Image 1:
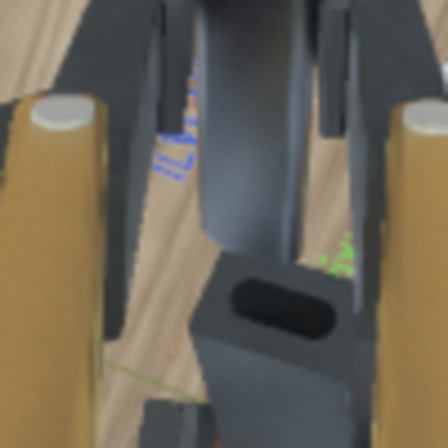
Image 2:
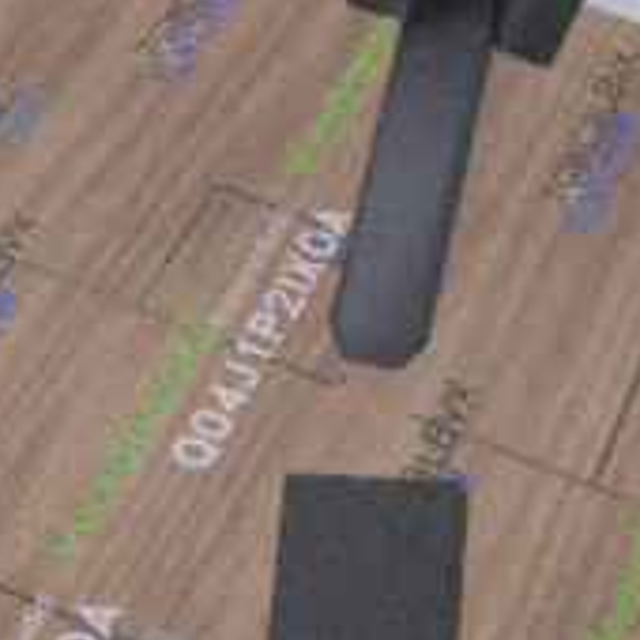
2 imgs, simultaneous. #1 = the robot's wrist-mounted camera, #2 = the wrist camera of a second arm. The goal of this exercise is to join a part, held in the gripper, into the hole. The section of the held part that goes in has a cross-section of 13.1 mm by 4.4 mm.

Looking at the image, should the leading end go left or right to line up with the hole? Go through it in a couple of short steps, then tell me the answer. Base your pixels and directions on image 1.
Leading end at (250, 248), hole at (283, 308)
Gap along the axis ≈ 15.3 mm
Pushed straight in, it lands at (264, 309)
Its miss has a component of 18.9 px left
Scale that way ≈ 8.1 px/mm
Offset = 18.9 / 8.1 = 2.3 mm
Answer: Right
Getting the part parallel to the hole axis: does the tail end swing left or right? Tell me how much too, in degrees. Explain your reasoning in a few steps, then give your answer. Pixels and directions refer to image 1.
Leading end at (250, 248)
50 mm back along its center line: (256, 16)
If it were straight, that would be at (195, 1)
The difference has a component of 57.1 px right
At about 10.13 px/mm, that's 57.1 / 10.13 = 5.6 mm
Its tail end leans asin(5.6 / 50) = 6° that way, so its leading end points left
Answer: Left, 6 deg
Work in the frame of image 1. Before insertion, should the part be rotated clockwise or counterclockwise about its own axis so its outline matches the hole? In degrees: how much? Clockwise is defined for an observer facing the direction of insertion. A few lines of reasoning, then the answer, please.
Across its leading end, its midline runs from (220, 236) to (280, 261)
Matched to the hole, that would run from (220, 237) to (280, 260)
So it's rolled about 2° clockwise
Answer: Counterclockwise, 2 deg
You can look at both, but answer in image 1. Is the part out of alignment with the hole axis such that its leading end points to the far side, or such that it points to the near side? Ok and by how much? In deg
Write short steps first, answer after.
If it were straight, the part would be seen about 29° from end-on
It's seen about 26° from end-on
Its tail end leans 29 - 26 = 3° to the near side, so its leading end points to the far side
Answer: Far side, 3 deg
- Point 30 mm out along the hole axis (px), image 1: (257, 184)
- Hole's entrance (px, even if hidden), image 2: (379, 486)
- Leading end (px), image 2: (371, 363)
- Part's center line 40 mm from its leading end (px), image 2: (438, 74)
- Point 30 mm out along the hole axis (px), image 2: (400, 255)
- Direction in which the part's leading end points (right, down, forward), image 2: [-0.21, 0.95, -0.22]
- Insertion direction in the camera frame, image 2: [-0.08, 0.97, -0.23]
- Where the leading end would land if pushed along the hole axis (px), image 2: (360, 483)
